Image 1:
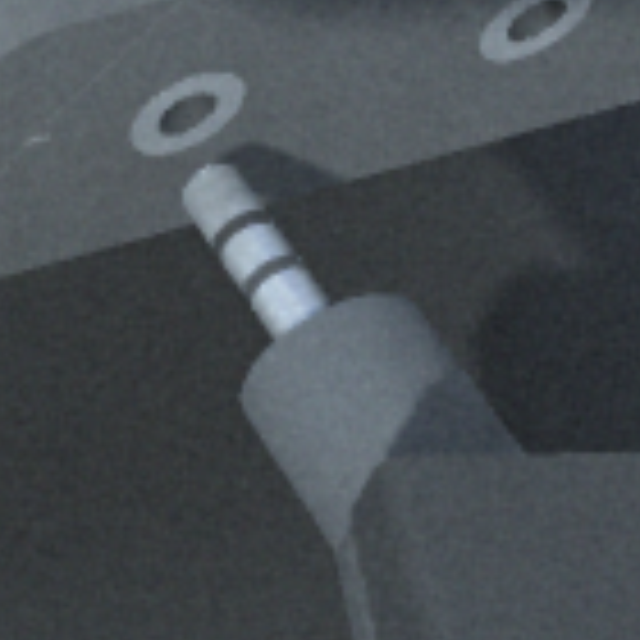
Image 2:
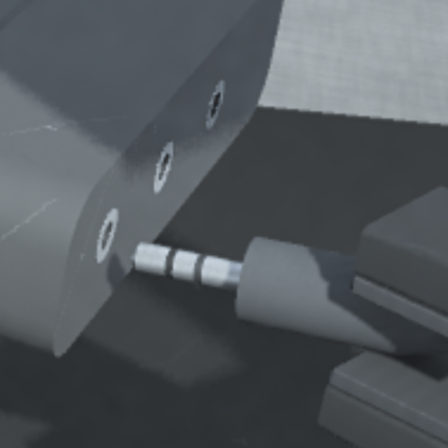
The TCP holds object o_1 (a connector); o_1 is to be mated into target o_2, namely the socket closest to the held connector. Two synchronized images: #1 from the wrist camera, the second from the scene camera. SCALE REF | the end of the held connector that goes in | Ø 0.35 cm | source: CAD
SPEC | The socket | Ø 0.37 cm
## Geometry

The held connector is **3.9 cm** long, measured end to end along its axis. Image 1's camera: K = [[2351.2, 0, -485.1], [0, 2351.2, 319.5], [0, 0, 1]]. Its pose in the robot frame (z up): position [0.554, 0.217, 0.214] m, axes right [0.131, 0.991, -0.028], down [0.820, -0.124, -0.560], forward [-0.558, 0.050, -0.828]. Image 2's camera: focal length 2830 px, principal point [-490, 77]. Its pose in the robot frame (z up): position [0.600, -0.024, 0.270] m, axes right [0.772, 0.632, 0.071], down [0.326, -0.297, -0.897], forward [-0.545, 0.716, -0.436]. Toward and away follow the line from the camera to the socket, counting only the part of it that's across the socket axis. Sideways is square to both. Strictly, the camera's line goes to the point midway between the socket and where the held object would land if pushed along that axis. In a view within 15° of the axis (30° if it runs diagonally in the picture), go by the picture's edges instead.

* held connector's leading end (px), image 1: [205, 181]
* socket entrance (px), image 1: [187, 113]
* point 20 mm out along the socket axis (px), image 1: [357, 394]
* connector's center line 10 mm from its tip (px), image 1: [293, 307]
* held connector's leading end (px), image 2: [135, 255]
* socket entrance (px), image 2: [106, 235]
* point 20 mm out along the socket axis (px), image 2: [266, 285]
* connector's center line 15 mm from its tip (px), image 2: [257, 280]
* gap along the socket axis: 4.0 mm
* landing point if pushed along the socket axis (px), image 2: [103, 245]
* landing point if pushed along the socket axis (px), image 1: [174, 129]
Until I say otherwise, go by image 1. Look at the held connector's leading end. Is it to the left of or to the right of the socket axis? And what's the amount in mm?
1.0 mm left
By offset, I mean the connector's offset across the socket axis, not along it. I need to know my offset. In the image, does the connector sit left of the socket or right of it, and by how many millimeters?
Left of it, 1.0 mm
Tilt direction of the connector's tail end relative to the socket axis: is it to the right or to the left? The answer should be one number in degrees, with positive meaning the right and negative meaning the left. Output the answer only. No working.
+3
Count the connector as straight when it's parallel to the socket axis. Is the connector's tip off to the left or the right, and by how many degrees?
The left, 3°
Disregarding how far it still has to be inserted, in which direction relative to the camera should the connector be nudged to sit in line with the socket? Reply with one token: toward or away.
toward
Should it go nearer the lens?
Yes
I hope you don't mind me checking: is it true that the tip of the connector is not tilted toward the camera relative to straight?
Yes
